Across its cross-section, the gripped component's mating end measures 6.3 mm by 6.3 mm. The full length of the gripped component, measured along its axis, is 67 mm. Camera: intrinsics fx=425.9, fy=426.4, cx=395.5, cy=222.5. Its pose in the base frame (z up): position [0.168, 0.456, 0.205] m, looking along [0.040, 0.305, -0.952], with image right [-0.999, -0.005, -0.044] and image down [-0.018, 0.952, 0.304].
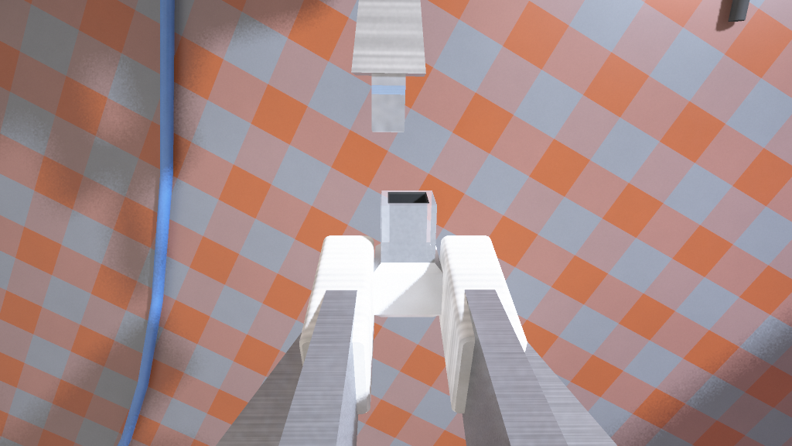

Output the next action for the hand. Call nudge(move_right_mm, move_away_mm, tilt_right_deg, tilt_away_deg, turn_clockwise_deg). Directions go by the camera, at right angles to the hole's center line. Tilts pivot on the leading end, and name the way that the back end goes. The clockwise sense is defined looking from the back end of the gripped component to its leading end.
nudge(3.9, -5.6, -1, -4, -2)
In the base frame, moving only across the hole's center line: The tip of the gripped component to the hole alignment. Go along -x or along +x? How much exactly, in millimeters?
4.1 mm -x
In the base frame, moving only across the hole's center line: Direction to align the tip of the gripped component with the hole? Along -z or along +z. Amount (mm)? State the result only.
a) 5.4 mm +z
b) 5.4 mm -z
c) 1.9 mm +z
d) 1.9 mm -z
a
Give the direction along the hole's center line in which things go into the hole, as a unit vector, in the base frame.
[0.00, 1.00, -0.04]
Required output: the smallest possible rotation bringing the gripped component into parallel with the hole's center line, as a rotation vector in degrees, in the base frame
[-5, 0, 1]
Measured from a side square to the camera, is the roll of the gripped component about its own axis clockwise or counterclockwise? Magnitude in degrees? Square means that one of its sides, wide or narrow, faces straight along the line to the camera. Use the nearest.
2.1° clockwise
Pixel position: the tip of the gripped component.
(388, 131)
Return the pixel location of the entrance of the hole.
(407, 197)
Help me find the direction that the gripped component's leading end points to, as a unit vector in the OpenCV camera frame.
[-0.02, 0.96, 0.26]
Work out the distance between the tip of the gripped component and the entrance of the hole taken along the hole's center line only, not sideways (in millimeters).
12.1
